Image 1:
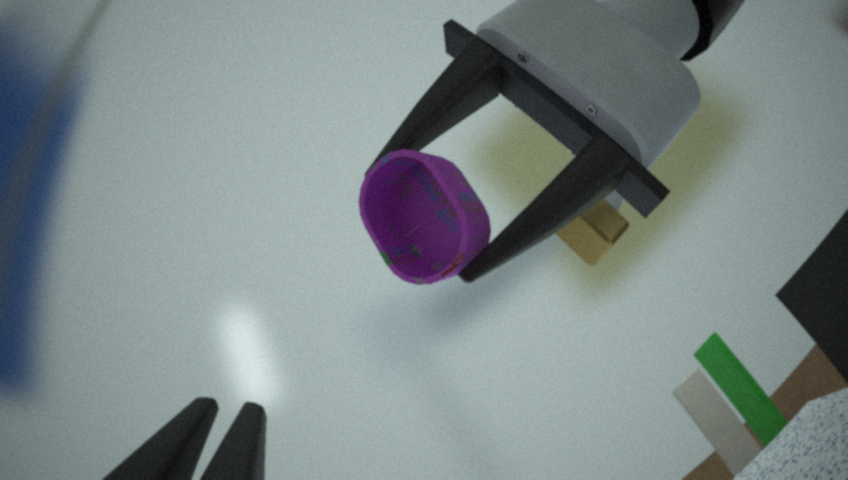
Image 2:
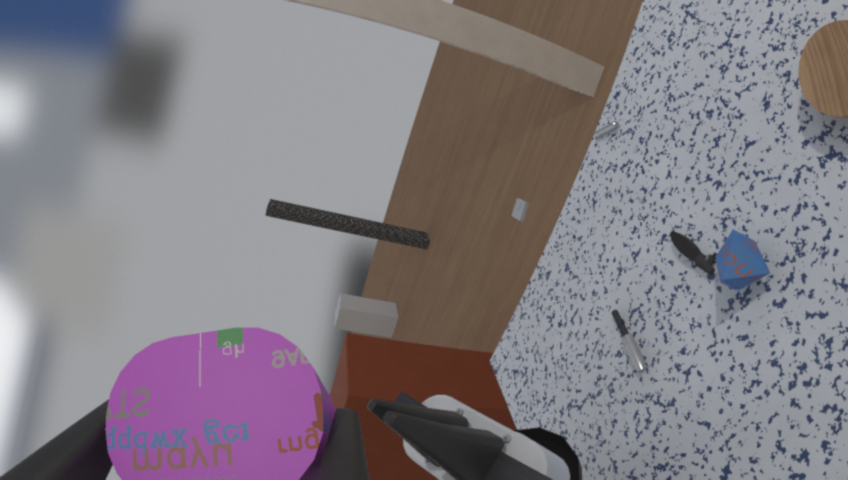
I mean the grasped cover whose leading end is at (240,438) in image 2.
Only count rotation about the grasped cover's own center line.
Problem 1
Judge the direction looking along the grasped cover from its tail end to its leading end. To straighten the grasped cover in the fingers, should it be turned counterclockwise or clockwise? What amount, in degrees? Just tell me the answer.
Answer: Clockwise, 13°
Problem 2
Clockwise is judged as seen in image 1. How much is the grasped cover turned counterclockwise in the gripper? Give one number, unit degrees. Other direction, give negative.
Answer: -13
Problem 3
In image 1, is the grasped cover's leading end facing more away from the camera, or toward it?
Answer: Toward
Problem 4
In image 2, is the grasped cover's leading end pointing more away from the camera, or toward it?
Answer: Away
